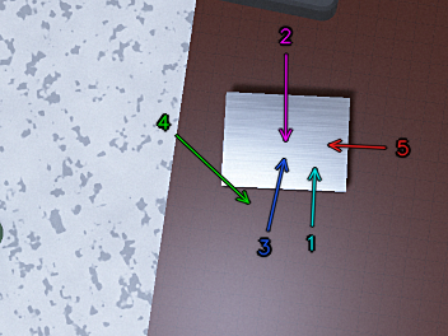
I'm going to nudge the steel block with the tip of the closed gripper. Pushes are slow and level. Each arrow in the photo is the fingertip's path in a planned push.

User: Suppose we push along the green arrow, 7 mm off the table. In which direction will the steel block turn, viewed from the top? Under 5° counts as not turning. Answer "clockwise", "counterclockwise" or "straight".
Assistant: counterclockwise
